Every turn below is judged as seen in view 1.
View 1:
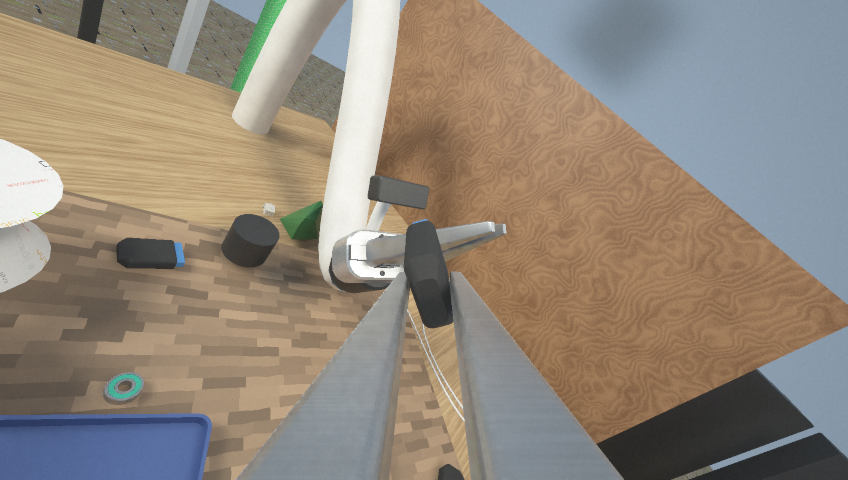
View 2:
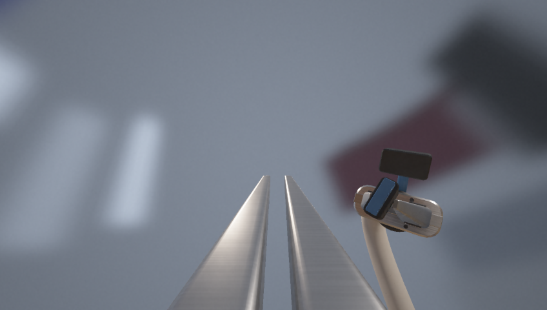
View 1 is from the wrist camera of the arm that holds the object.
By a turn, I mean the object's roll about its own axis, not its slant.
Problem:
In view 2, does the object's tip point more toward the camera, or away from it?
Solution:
toward
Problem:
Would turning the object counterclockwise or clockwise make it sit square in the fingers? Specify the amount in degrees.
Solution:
clockwise, 16 deg
